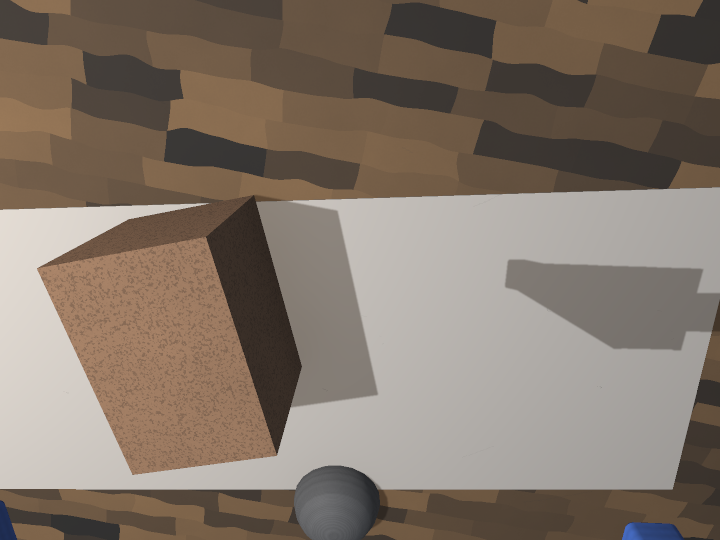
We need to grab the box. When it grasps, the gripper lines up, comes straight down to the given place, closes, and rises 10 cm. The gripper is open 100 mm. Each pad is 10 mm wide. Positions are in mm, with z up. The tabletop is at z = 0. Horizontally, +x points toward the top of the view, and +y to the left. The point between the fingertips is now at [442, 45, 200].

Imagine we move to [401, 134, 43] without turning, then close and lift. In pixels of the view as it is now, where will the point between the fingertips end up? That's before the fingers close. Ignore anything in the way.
[180, 320]

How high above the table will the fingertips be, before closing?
43 mm

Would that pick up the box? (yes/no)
yes

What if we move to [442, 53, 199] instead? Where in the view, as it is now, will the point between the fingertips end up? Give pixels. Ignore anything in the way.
[264, 536]

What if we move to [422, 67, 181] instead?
[223, 530]
